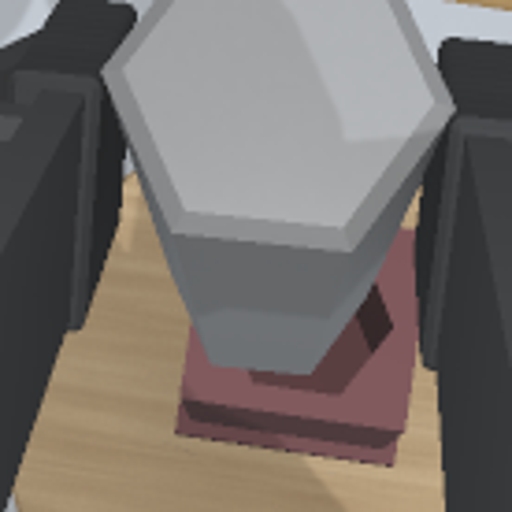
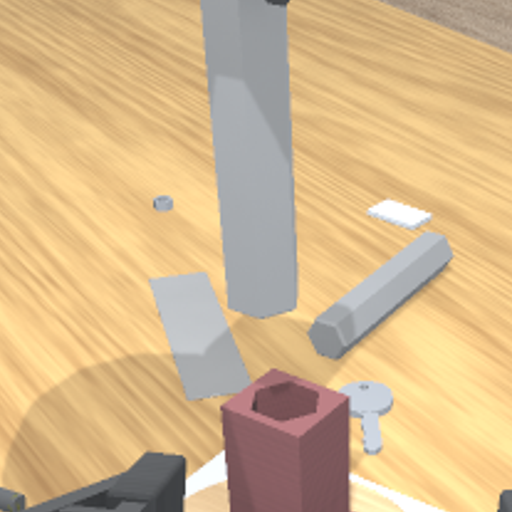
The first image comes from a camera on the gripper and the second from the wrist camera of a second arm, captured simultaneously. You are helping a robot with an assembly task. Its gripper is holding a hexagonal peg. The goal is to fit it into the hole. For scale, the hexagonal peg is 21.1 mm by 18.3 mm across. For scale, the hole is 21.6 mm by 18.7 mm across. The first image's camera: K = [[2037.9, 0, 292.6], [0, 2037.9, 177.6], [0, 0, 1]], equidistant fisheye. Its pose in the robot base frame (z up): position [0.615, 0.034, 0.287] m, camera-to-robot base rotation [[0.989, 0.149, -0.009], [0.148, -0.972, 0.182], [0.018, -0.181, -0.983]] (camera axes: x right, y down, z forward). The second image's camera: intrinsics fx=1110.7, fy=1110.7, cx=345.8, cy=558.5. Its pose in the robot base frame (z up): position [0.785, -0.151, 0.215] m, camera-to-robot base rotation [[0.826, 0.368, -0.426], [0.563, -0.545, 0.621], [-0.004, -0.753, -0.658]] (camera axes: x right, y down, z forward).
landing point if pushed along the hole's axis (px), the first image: (267, 319)
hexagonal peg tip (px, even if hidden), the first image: (269, 287)
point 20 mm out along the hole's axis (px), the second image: (282, 340)
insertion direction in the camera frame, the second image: [0.00, 0.75, 0.66]
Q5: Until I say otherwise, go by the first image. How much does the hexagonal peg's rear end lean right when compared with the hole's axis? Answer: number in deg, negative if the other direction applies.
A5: -0.1
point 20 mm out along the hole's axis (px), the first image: (311, 294)
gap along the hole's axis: 30.7 mm
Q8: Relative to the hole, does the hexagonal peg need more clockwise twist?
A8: Yes.
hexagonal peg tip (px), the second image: (264, 302)
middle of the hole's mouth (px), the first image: (307, 314)
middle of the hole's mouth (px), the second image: (285, 401)
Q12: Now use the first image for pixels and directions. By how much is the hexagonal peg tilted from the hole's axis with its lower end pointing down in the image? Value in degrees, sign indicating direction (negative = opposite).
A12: -0.8
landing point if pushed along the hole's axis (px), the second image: (269, 398)
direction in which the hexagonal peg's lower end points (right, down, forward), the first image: [-0.02, 0.17, 0.99]
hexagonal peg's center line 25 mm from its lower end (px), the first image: (270, 257)
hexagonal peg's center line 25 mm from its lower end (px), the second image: (258, 214)
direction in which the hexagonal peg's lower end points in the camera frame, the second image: [0.01, 0.75, 0.67]
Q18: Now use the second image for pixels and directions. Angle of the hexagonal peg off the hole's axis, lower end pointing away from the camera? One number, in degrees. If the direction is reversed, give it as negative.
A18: +0.6
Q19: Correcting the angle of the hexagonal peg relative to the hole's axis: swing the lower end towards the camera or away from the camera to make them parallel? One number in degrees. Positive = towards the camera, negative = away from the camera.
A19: +0.6
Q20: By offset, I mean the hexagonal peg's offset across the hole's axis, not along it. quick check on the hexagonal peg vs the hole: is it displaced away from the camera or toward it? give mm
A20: away from the camera, 1.9 mm
